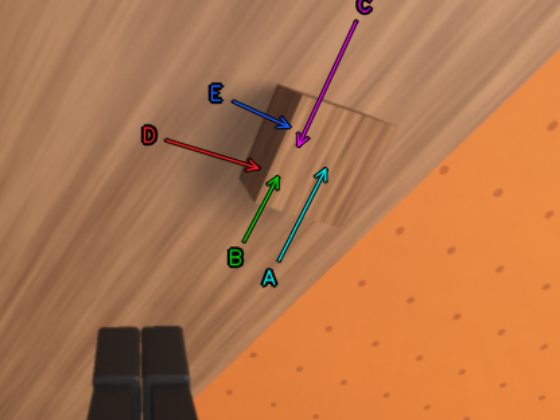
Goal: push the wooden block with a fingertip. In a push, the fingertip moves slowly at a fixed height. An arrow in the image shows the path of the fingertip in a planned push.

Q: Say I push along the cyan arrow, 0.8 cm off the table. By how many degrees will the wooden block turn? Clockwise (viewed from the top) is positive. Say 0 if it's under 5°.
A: -19

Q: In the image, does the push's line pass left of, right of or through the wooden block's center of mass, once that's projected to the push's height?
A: Right of it

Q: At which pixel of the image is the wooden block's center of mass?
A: [309, 156]

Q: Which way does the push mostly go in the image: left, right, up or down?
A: up
